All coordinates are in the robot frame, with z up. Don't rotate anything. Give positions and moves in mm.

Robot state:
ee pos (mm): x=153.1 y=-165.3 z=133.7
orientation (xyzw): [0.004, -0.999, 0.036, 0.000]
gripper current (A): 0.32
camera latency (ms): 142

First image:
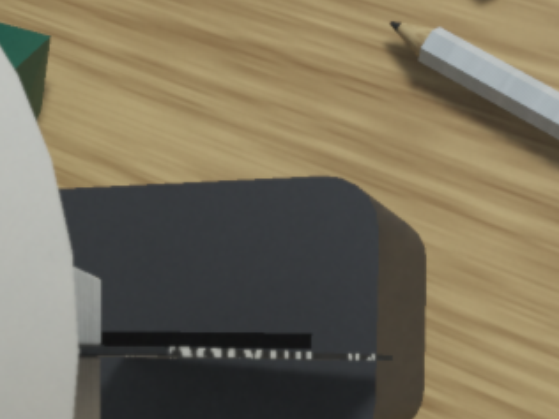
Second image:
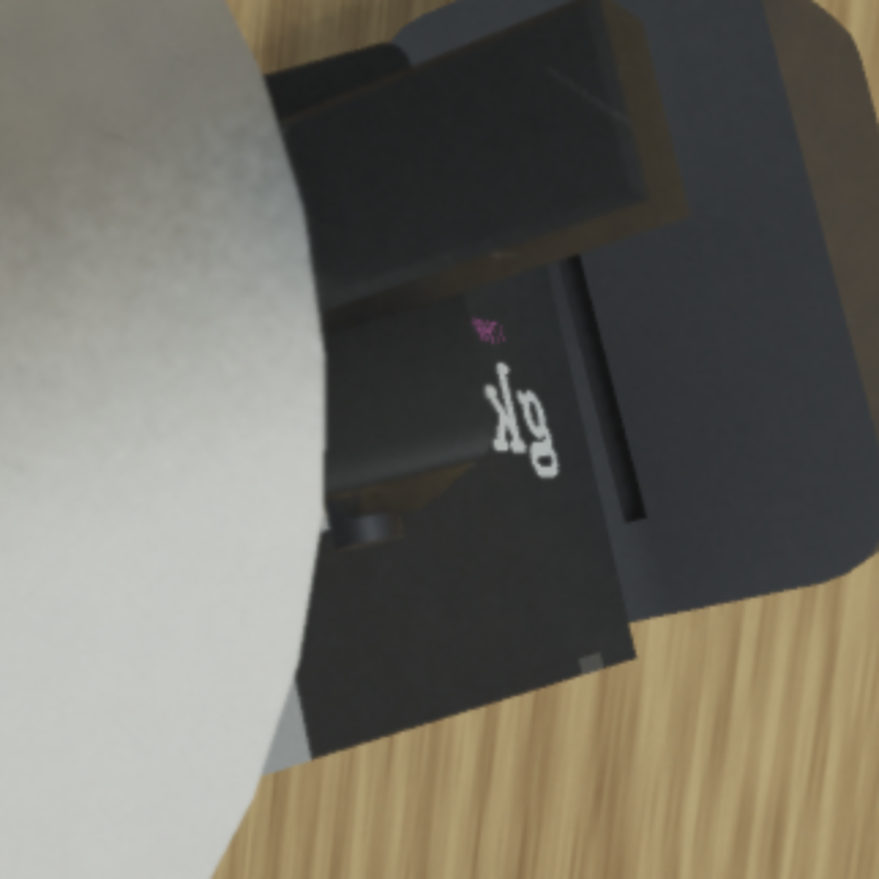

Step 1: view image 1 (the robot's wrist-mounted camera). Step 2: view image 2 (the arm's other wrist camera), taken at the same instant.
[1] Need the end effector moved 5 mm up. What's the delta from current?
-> x=0.0 y=0.0 z=5.0
